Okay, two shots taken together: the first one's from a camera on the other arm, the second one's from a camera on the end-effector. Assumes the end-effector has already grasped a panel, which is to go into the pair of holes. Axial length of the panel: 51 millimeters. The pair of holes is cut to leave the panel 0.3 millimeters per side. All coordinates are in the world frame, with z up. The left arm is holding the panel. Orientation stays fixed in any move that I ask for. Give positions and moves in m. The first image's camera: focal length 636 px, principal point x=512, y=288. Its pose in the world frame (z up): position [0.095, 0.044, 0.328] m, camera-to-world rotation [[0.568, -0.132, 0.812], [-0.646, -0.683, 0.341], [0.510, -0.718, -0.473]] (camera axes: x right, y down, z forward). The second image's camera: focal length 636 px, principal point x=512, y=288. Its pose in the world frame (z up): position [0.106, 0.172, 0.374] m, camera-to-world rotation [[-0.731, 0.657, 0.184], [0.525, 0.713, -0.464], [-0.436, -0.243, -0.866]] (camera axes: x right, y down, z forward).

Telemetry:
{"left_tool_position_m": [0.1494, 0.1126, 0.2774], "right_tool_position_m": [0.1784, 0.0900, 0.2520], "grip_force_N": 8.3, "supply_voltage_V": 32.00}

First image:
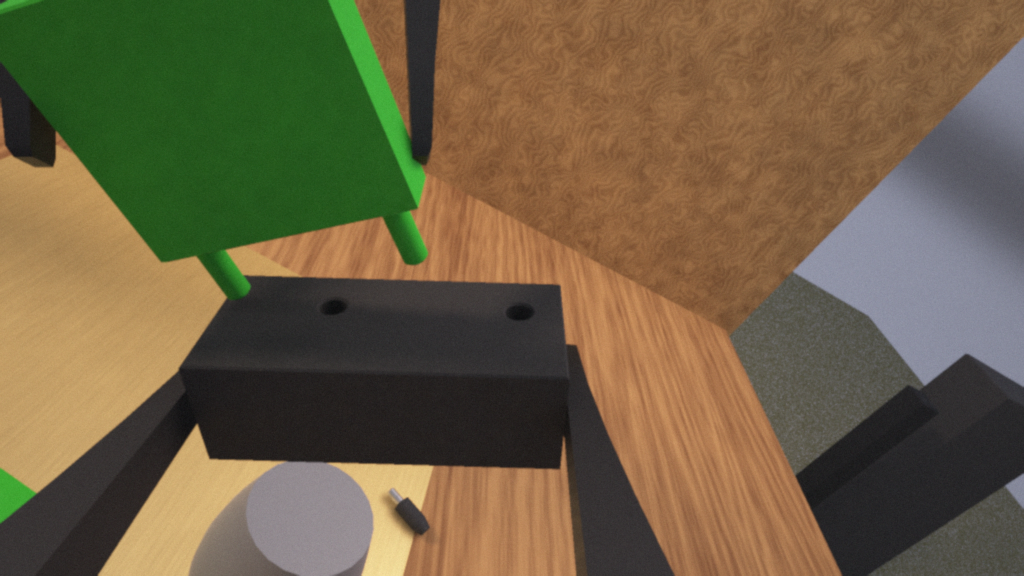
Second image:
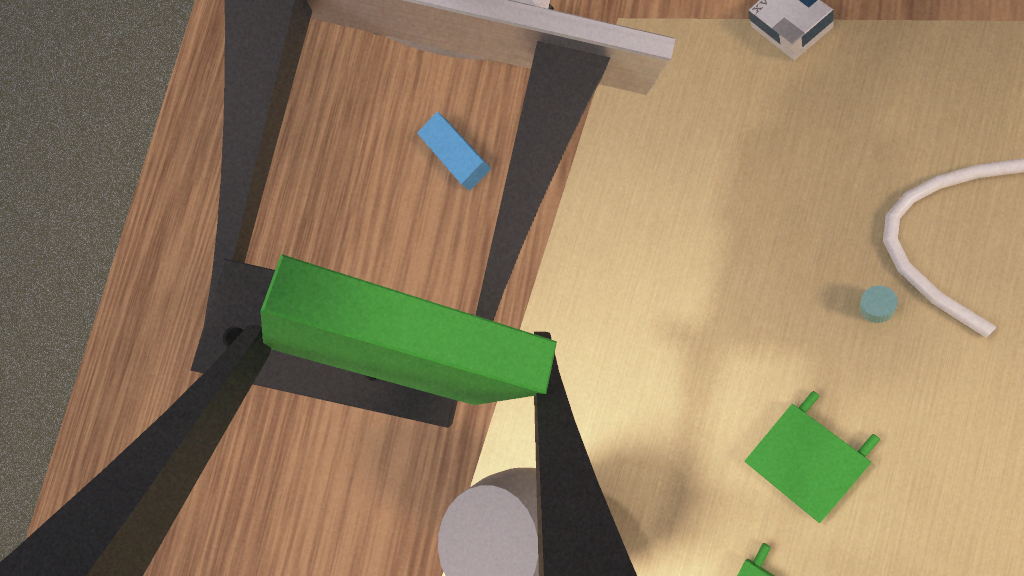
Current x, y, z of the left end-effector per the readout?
[0.1494, 0.1126, 0.2774]

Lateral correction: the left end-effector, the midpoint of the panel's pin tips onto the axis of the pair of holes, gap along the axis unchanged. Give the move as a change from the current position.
[0.0101, -0.0103, 0.0080]
